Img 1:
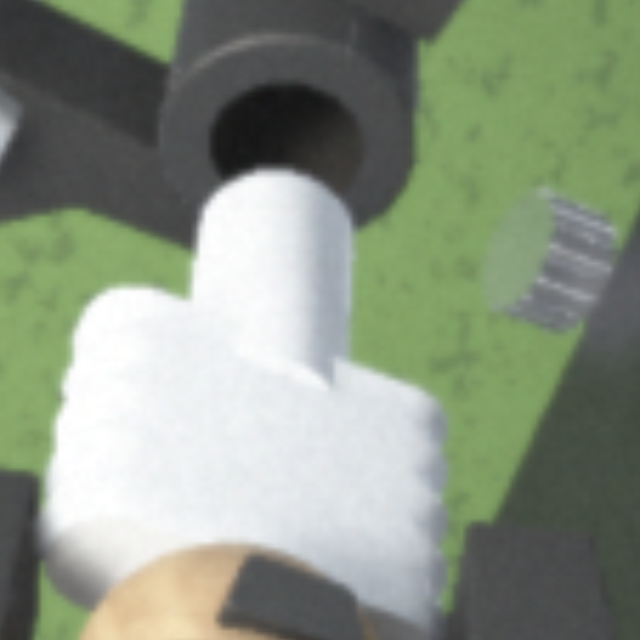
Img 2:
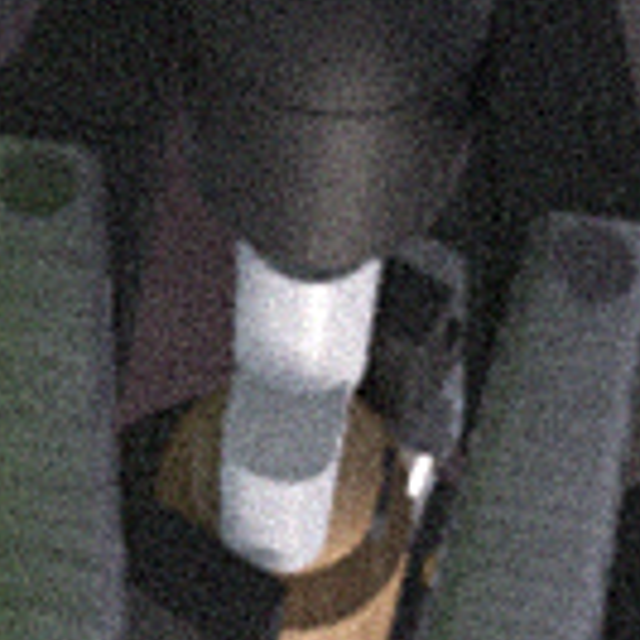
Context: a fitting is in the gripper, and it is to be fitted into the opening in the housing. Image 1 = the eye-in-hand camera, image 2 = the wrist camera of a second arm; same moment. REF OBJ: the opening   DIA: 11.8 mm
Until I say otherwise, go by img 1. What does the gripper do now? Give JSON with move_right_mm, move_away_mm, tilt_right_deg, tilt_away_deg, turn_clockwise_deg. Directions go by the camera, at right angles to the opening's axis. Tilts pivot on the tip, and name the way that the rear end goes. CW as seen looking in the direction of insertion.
{"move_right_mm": 0.0, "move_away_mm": 0.0, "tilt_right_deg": 0, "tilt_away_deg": 0, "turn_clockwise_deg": 0}
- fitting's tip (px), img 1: [277, 230]
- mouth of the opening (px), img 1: [286, 147]
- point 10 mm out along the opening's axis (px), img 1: [278, 227]
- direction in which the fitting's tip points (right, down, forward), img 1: [0.14, -0.62, 0.78]
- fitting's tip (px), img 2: [312, 220]
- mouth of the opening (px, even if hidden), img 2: [320, 143]
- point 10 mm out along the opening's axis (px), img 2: [312, 218]
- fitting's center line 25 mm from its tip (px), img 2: [296, 376]
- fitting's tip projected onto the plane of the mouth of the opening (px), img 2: [320, 143]
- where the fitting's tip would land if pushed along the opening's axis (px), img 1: [286, 147]
